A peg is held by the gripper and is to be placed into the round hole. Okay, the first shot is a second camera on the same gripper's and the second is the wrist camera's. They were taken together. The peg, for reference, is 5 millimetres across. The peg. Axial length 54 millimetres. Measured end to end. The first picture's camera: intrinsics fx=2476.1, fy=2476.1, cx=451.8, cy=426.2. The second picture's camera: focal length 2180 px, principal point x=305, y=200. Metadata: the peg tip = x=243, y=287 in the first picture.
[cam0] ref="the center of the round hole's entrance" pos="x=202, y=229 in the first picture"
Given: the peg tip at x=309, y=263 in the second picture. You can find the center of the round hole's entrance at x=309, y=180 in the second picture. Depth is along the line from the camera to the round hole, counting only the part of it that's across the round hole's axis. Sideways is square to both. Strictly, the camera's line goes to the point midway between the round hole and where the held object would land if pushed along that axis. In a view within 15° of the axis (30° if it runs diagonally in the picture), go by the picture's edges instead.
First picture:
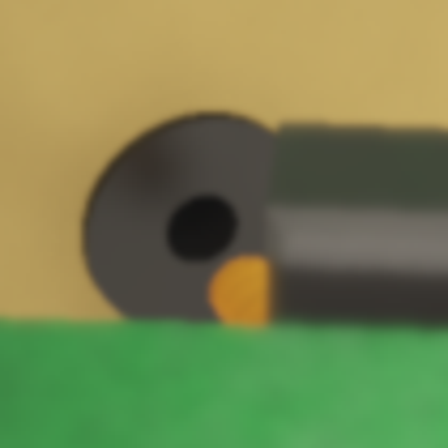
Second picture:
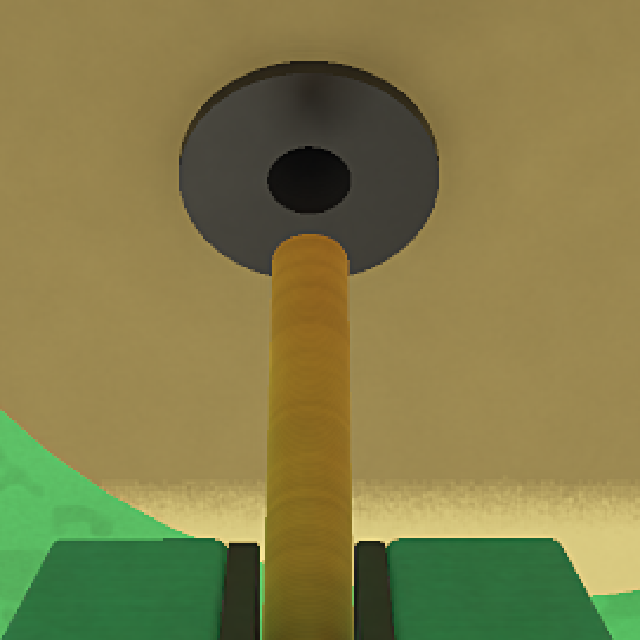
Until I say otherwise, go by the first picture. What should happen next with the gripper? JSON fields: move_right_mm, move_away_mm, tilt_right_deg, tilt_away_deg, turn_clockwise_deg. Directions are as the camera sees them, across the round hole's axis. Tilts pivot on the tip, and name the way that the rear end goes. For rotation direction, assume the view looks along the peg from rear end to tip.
{"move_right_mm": 0.2, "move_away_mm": 0.2, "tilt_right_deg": 0, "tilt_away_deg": 0, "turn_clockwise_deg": 0}

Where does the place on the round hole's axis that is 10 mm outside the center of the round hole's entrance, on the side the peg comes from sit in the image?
x=249, y=291

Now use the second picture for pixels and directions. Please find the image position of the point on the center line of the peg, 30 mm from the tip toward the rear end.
x=308, y=607

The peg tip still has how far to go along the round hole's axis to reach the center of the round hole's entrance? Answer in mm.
9 mm

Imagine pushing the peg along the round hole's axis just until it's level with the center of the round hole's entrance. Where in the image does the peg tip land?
x=309, y=177

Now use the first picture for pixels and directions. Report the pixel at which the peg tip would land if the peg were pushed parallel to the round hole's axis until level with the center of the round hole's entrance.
x=198, y=229
